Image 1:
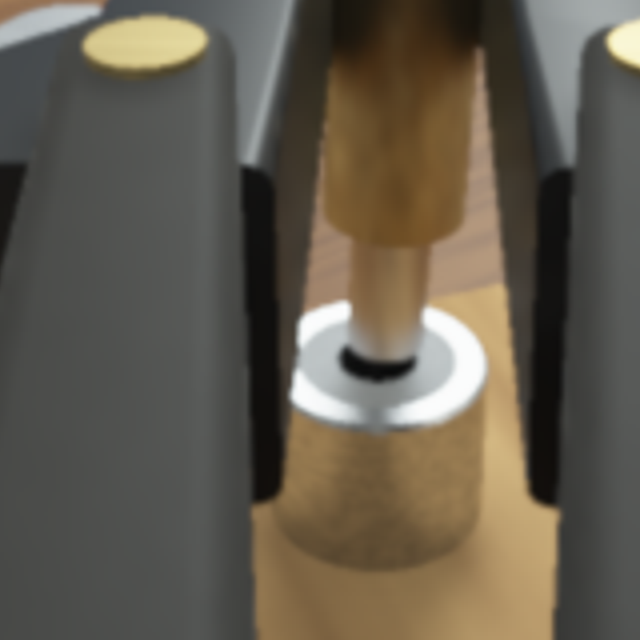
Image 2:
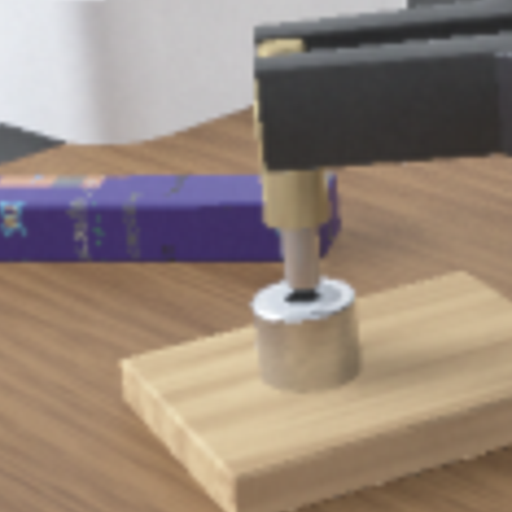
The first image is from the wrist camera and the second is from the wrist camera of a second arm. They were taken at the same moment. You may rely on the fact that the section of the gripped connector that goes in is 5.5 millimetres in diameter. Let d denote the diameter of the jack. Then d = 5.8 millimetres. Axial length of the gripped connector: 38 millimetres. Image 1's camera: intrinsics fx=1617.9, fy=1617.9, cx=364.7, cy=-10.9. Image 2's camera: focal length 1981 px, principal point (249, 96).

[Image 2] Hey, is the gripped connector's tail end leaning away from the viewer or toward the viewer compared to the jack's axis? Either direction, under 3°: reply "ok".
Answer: ok

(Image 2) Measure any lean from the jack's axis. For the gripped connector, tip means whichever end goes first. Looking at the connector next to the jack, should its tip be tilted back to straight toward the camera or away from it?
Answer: Its tip should be tilted back away from the camera.
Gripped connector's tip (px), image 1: (384, 347)
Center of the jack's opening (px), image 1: (377, 359)
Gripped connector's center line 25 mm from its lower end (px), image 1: (405, 20)
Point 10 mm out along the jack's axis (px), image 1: (379, 236)
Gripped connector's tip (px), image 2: (304, 288)
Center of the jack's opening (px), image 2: (303, 297)
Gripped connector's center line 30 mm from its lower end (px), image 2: (286, 95)
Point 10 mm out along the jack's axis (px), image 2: (297, 235)
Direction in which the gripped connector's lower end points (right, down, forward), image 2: [0.10, 0.96, 0.25]
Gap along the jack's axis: 1.2 mm
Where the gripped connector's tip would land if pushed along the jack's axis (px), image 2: (305, 295)
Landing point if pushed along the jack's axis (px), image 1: (384, 362)

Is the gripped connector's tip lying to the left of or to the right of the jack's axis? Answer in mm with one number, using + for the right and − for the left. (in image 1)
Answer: 0.5
